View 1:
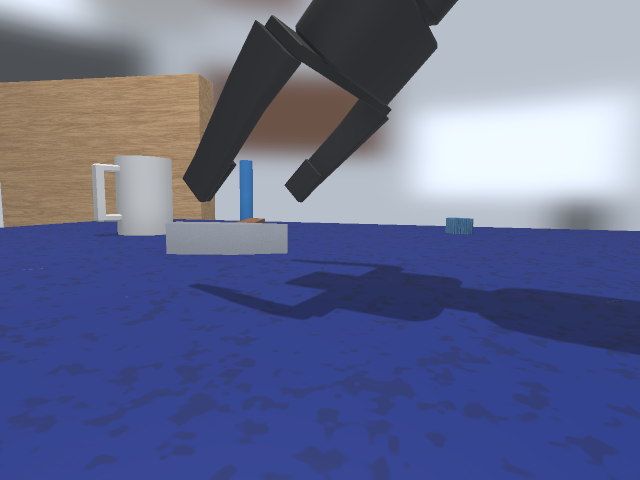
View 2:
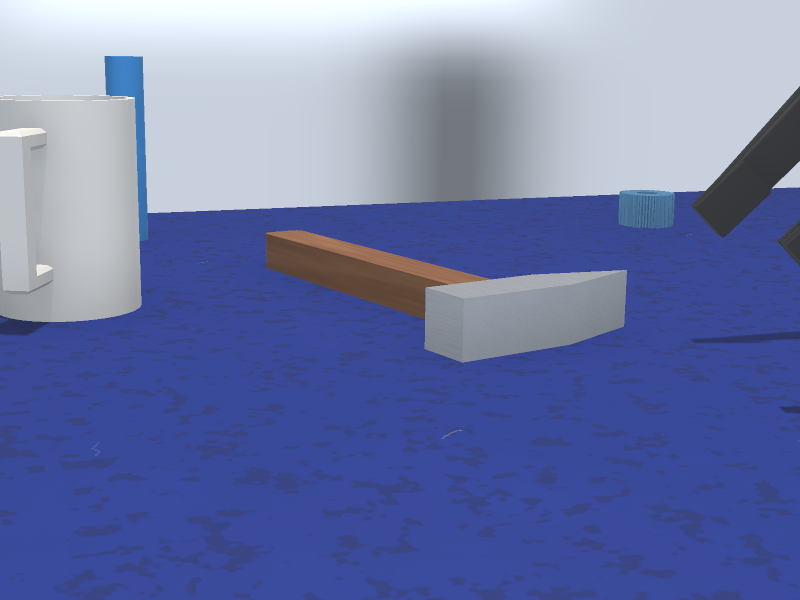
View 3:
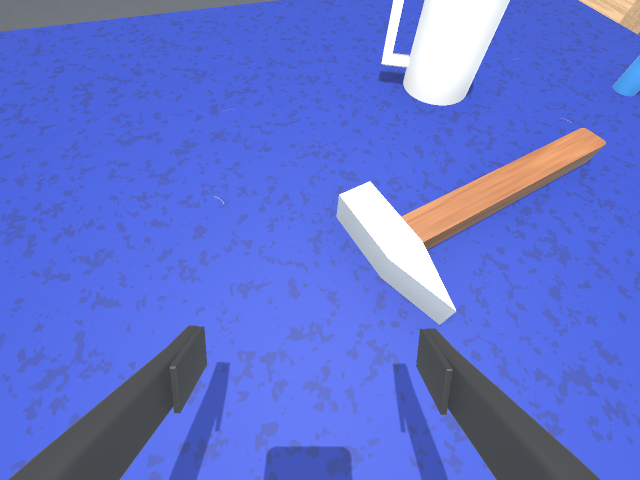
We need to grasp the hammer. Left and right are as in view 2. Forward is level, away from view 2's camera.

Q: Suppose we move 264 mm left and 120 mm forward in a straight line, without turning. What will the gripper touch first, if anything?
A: Nothing
